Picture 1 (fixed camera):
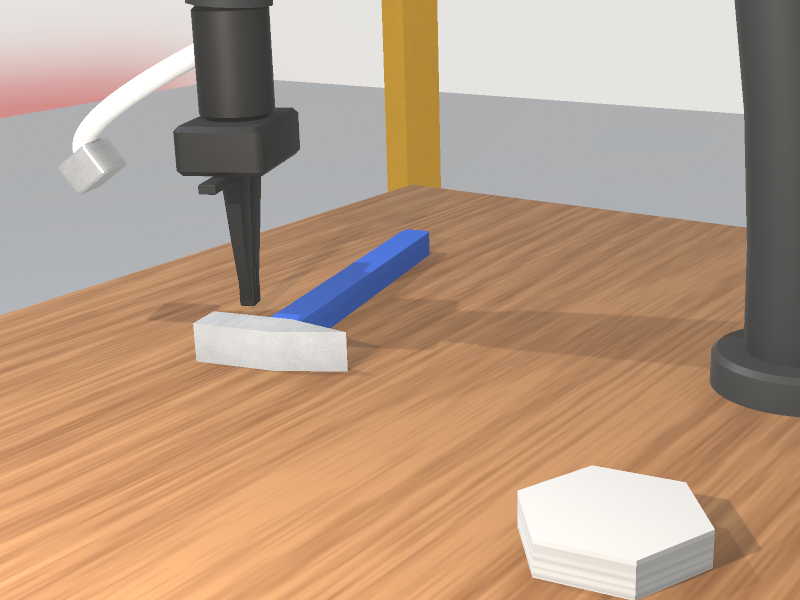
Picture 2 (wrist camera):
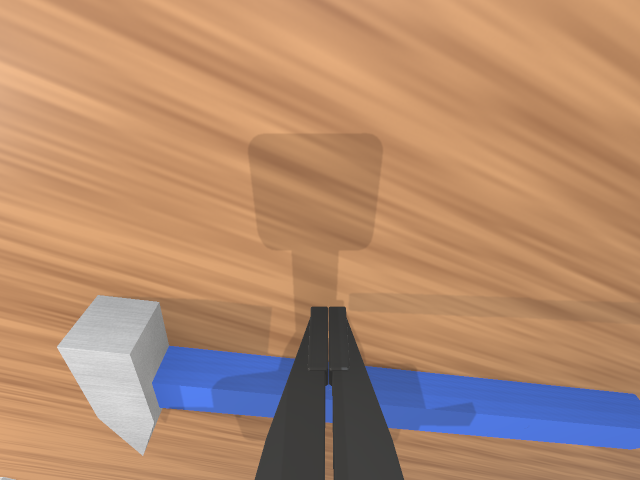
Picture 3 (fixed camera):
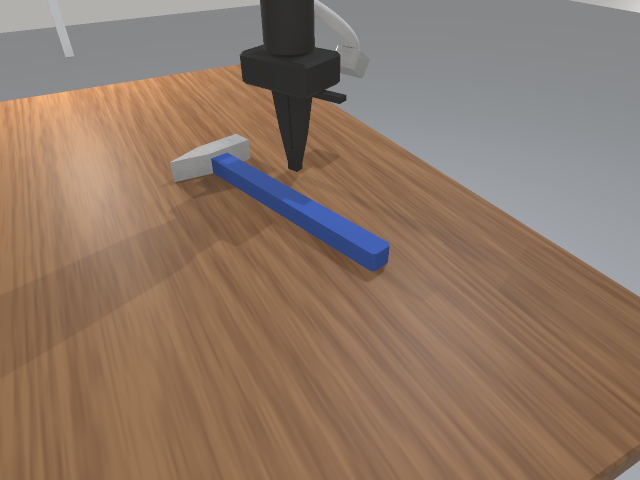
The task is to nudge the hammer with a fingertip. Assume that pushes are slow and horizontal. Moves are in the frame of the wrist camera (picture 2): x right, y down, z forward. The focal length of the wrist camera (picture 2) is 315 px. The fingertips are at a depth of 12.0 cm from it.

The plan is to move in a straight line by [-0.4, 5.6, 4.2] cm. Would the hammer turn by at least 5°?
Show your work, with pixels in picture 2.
The push goes from [328, 314] to [319, 404].
In picture 2, it goes mostly down.
The center of mass is at [177, 380]. Projected to the push's height, it's at [180, 371].
The push's line passes right of the center of mass.
Pushing down, right of the center of mass, turns it clockwise.
Answer: Yes.
